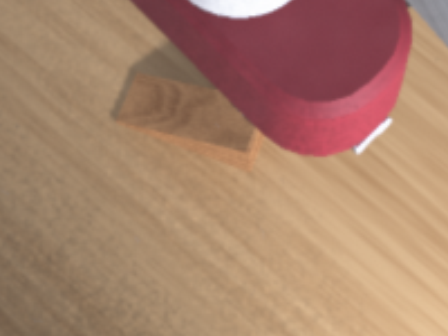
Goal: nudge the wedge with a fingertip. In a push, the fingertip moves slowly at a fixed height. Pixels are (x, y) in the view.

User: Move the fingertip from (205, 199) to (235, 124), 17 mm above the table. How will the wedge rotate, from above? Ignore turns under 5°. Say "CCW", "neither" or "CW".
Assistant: CCW
